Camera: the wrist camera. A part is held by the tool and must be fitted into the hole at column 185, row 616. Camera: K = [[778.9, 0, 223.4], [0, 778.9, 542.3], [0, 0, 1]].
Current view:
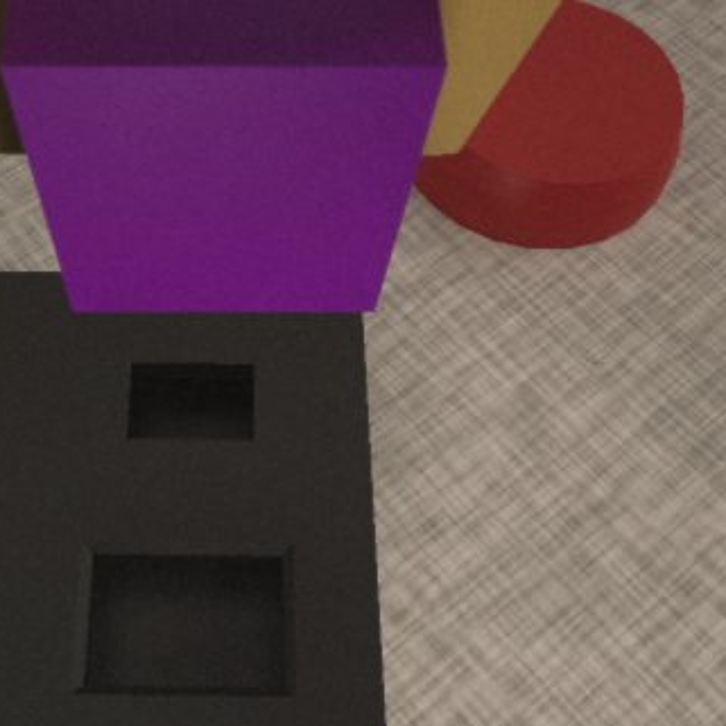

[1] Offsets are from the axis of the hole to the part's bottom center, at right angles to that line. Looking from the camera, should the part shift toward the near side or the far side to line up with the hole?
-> Near side
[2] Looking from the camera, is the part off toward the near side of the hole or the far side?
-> Far side
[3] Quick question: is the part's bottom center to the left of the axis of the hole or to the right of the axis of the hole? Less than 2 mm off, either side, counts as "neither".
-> right
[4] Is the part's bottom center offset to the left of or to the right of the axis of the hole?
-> right
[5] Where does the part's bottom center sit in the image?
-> (223, 232)
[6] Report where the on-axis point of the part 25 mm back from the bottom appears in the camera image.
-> (223, 21)
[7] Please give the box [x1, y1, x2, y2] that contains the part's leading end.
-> [73, 159, 374, 312]
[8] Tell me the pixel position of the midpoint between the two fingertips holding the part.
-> (223, 140)
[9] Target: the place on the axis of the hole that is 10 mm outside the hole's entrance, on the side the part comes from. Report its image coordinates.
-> (182, 602)
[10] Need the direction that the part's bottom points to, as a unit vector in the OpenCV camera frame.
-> [0.00, 0.33, 0.94]
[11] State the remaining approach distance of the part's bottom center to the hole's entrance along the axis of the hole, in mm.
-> Unclear when looking along the axis: probably 67 to 83 mm. A side view would help.
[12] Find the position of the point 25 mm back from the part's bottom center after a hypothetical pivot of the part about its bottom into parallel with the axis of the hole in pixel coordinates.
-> (223, 21)
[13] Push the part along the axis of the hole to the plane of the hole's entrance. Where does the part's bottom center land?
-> (223, 483)
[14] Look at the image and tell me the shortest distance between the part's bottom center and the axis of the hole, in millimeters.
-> 28.2 mm
